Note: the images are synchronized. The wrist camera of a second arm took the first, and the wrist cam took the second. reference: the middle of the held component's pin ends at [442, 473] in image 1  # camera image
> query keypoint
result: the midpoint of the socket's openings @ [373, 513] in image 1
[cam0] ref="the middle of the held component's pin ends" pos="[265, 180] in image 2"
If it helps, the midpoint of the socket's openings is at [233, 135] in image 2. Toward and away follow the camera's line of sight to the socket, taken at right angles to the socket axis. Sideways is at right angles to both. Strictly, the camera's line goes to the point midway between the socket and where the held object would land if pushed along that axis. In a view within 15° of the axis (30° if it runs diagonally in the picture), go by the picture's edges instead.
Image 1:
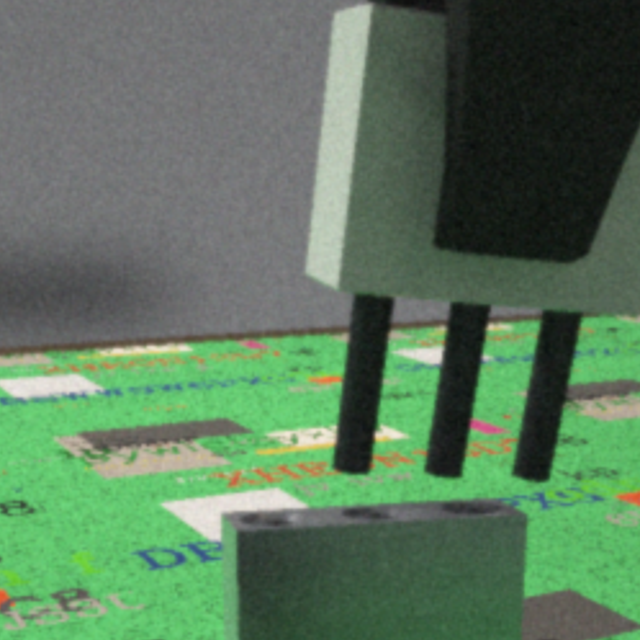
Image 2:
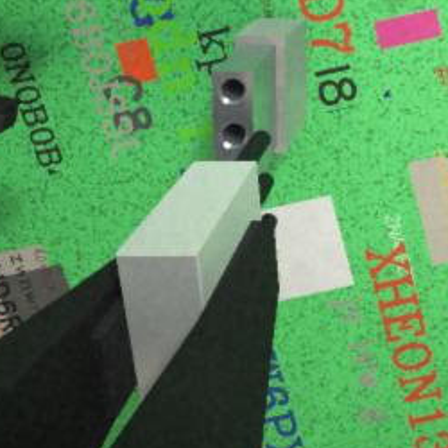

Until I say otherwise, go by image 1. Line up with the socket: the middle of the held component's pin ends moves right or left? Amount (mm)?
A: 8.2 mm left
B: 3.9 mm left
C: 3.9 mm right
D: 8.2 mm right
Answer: A

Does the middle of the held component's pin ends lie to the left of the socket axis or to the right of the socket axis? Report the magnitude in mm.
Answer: 8.2 mm right

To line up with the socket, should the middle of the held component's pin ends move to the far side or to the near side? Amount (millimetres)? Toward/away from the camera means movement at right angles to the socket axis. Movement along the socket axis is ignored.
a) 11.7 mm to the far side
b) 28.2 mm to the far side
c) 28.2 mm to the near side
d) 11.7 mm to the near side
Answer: d

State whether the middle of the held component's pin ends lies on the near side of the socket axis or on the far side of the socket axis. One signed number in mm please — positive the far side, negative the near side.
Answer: 11.7

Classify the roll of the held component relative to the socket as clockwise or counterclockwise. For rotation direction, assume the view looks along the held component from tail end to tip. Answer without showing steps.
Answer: Counterclockwise

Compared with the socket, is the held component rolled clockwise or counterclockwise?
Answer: Counterclockwise

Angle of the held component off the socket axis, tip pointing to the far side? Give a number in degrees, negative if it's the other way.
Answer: 4.5

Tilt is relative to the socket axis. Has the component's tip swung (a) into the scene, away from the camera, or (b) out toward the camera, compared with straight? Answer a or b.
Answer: a
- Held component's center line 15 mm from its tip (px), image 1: [463, 350]
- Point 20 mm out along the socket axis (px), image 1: [375, 333]
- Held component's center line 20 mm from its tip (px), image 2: [236, 232]
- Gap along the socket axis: 2.7 mm
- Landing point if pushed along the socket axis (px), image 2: [267, 175]
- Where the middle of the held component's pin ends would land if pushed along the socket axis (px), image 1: [442, 494]

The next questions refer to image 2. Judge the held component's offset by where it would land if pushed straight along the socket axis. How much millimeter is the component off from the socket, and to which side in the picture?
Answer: 12.8 mm to the right

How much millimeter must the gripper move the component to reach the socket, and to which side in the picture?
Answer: 12.8 mm to the left
